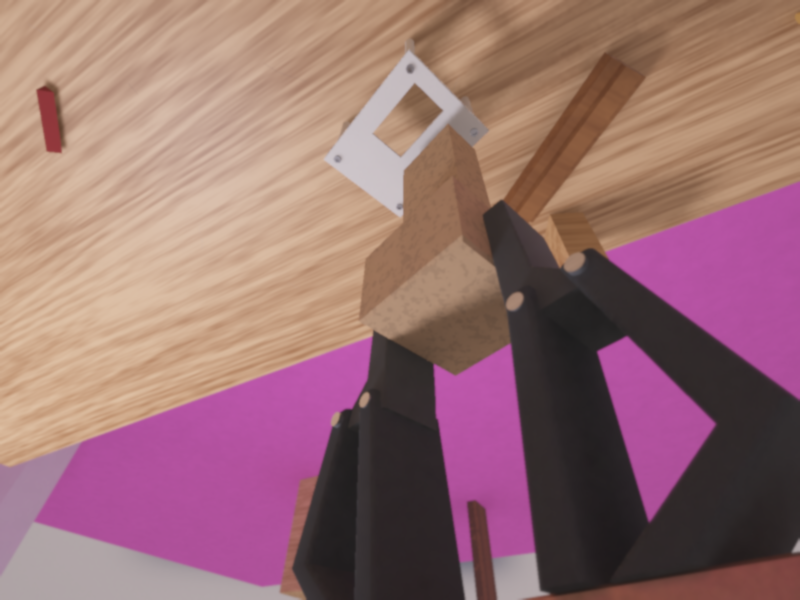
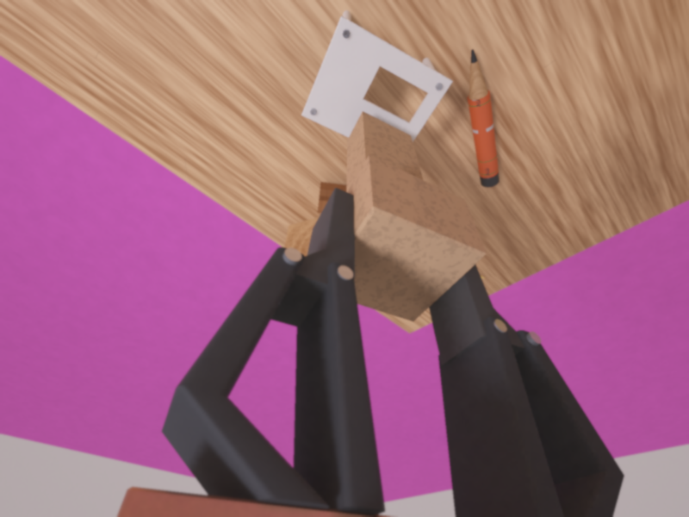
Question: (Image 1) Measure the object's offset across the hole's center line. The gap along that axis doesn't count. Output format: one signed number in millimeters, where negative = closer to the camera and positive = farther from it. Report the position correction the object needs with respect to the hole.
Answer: -15

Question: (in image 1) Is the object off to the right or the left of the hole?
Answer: It's off to the right.

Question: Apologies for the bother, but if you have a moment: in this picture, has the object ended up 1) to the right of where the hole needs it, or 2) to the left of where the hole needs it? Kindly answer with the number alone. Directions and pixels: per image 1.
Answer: 1

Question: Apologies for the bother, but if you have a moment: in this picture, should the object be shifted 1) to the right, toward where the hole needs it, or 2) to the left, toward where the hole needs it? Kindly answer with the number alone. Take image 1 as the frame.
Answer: 2
